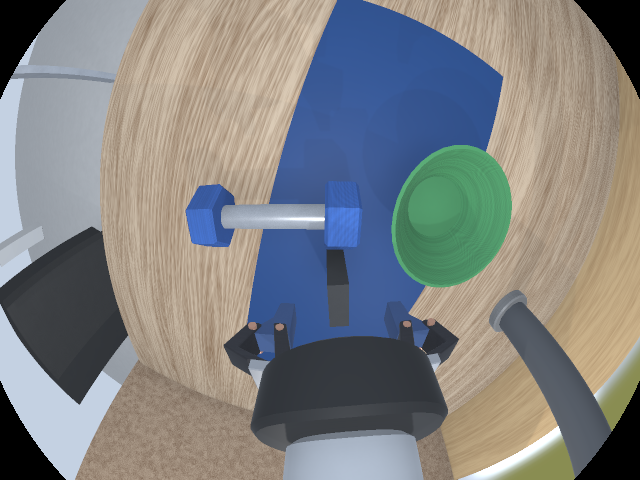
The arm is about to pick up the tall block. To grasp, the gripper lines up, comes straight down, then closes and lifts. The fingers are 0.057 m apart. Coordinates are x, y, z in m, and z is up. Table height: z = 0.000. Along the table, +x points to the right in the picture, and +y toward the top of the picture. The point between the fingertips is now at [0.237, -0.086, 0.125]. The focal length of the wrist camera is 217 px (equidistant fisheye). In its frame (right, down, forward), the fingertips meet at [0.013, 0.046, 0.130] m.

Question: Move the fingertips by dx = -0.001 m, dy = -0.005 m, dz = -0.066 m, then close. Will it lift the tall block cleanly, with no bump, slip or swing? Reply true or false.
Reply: true

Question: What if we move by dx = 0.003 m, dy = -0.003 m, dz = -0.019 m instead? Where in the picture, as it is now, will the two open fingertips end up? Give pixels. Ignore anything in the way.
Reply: [303, 297] and [383, 296]

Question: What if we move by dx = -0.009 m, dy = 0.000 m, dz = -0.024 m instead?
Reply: [286, 290] and [365, 289]
